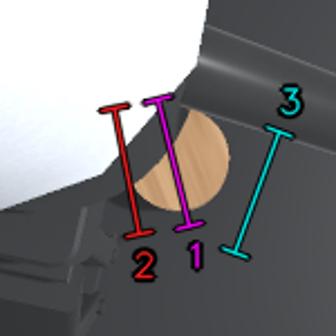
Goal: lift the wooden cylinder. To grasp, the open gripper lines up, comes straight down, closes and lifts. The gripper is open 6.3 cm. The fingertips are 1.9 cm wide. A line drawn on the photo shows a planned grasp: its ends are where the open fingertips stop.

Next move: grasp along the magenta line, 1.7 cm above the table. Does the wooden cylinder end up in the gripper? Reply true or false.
true
